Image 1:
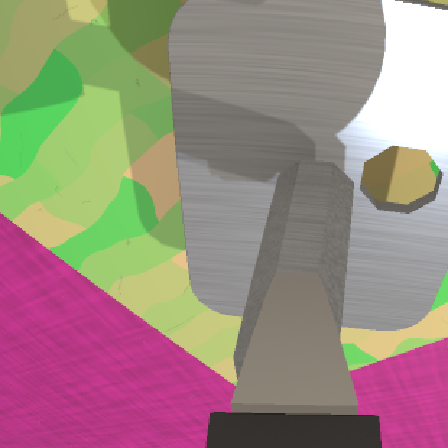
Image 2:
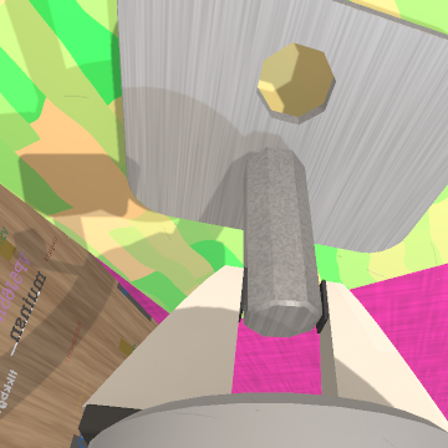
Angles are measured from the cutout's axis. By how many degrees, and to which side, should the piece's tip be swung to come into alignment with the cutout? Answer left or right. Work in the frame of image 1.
4 degrees, left
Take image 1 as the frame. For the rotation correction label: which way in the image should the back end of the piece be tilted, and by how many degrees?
Right, 4°
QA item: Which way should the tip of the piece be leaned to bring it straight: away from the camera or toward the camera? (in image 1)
The tip should be leaned 2° away from the camera.
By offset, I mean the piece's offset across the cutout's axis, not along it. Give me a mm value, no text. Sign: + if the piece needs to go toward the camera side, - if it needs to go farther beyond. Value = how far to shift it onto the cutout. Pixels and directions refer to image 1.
-6.3
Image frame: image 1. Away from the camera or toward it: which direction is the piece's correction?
Away from the camera.
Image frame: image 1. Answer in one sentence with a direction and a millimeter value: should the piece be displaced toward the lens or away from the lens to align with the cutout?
It should be displaced 6.3 mm away from the lens.
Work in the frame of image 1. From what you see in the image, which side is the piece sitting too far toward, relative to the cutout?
The left
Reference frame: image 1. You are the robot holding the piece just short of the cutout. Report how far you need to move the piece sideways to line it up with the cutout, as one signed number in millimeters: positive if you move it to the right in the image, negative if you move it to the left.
+28.1 mm
